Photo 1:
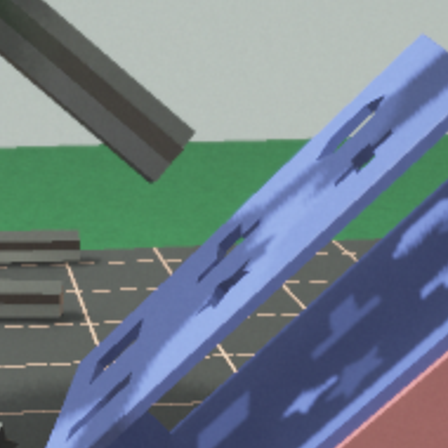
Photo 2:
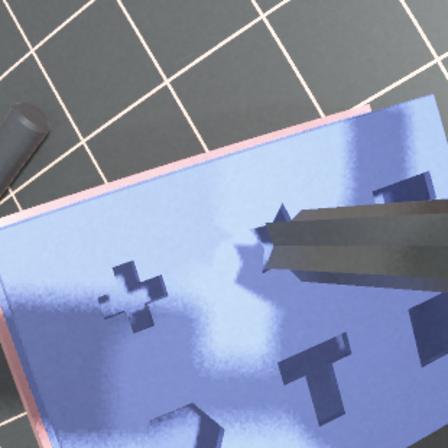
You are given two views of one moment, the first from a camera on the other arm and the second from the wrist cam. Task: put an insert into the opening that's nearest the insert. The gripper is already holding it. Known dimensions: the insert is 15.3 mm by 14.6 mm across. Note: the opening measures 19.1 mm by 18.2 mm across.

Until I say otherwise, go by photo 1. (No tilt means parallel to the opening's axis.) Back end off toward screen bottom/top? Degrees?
Toward screen bottom, 4°
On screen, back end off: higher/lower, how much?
Lower, 4°
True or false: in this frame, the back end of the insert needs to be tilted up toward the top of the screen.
True
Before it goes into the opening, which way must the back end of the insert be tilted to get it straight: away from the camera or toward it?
The back end must be tilted 2° toward the camera.
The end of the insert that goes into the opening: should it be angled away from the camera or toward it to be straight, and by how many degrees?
Away from the camera, 2°
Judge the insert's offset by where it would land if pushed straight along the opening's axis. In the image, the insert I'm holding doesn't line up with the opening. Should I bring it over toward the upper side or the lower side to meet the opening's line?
lower
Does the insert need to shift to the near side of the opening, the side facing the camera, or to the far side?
far
